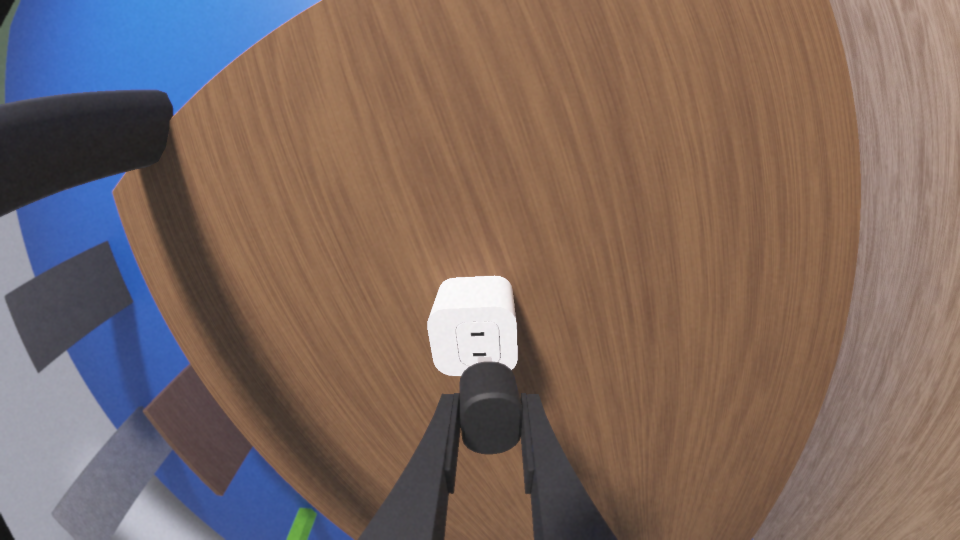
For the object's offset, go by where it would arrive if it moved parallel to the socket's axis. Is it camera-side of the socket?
Yes.
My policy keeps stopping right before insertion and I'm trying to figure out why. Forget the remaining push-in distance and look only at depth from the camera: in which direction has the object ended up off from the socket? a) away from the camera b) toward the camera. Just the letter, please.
b
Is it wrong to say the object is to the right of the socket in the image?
No
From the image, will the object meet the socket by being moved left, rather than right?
Yes
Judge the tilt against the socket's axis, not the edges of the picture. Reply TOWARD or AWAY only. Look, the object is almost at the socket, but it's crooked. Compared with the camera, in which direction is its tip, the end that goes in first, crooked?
AWAY
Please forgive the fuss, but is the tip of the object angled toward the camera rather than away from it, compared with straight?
No
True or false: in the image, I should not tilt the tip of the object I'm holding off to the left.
True
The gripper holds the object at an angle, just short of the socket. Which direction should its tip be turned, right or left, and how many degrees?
Right, 5 degrees
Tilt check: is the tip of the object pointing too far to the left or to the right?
left
